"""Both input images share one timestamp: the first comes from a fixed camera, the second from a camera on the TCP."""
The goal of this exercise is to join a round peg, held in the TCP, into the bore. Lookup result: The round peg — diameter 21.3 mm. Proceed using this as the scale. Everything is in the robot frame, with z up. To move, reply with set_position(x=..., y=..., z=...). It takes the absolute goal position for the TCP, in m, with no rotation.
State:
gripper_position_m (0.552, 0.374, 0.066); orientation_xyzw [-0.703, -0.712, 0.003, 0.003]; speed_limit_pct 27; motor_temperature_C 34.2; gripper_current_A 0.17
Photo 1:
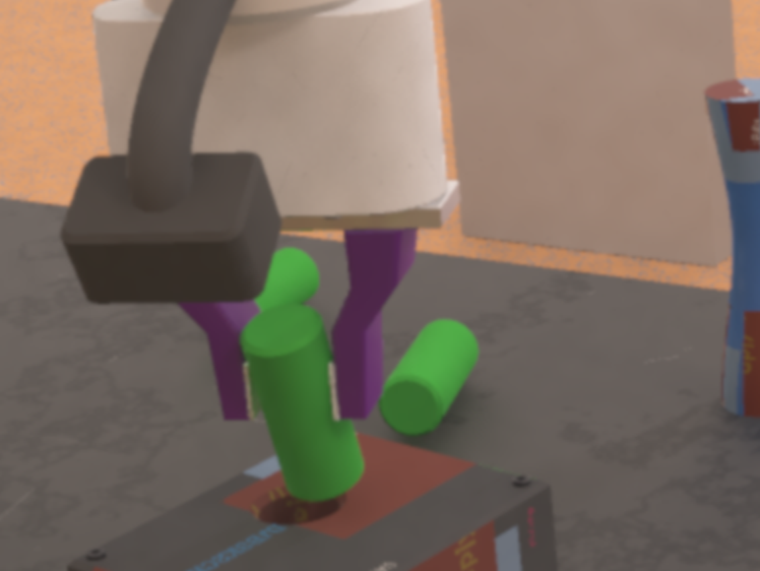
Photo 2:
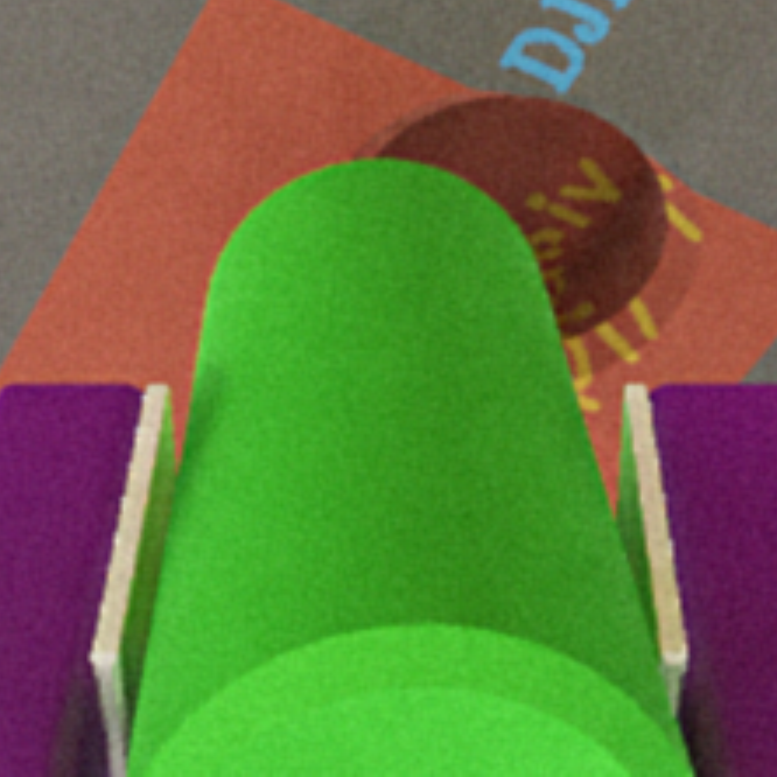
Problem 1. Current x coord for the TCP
0.552

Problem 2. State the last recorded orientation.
[-0.703, -0.712, 0.003, 0.003]
